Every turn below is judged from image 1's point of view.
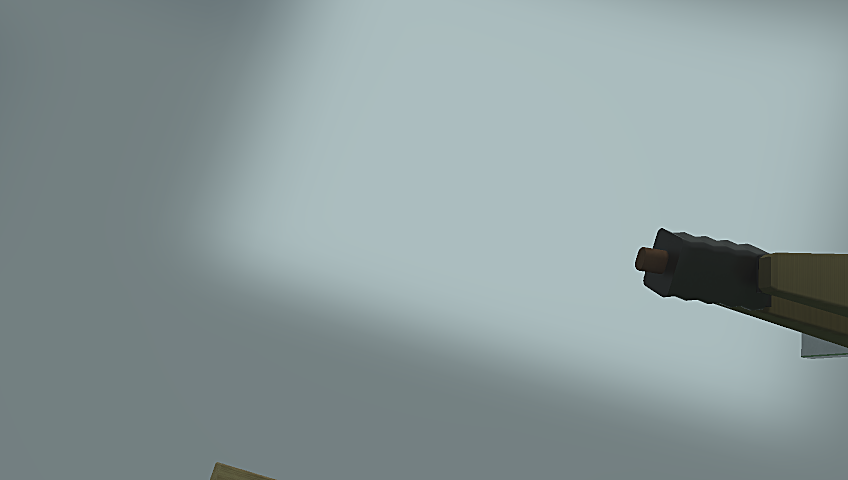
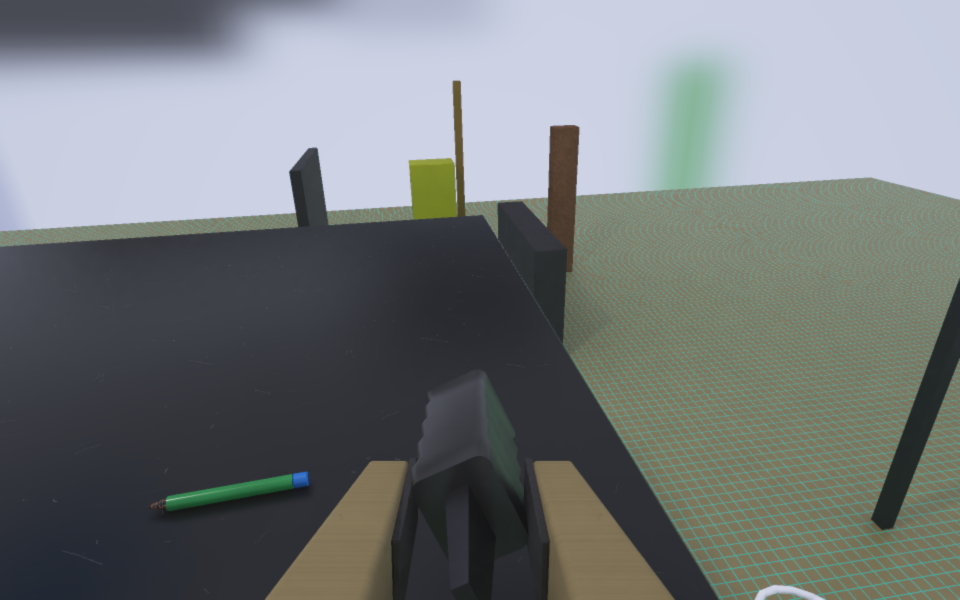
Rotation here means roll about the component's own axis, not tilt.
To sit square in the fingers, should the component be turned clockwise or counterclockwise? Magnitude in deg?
26° counterclockwise

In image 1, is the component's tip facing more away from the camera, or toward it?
toward

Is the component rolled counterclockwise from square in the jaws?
no
